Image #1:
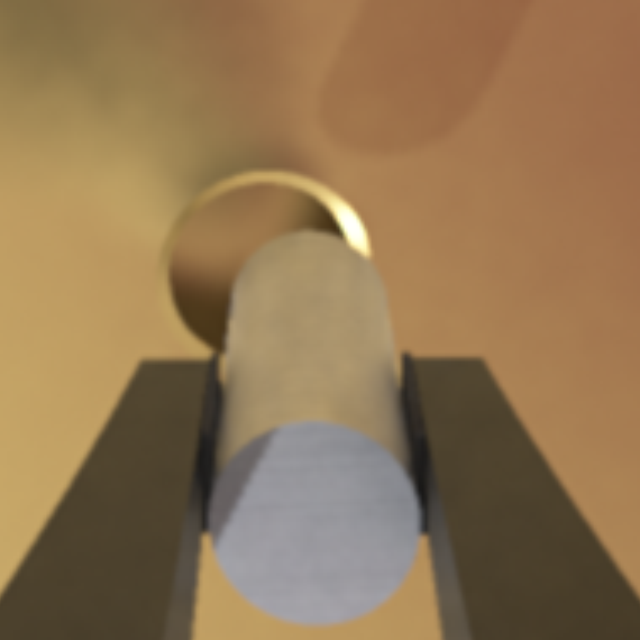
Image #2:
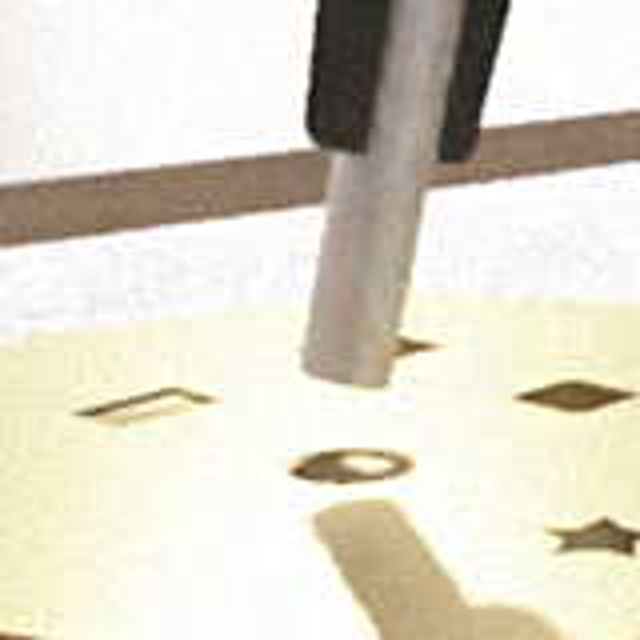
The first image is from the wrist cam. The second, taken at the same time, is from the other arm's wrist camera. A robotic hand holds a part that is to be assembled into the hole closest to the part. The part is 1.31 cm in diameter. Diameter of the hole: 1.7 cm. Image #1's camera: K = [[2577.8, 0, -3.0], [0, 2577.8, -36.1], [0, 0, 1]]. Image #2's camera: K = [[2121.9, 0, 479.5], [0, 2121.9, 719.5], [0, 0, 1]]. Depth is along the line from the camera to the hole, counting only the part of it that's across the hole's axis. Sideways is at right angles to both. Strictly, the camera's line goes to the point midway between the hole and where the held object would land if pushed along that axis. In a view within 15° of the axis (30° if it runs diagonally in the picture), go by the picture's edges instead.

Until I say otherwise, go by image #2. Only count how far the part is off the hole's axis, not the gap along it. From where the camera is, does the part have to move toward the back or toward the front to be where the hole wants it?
back
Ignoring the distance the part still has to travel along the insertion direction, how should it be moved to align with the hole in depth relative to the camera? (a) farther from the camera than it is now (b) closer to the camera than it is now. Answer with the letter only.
a
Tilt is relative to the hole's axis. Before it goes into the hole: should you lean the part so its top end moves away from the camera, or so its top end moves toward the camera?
toward
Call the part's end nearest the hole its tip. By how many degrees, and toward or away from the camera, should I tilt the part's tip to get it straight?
2 degrees, away from the camera.
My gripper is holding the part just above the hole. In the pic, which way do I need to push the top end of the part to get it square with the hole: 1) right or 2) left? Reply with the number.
2
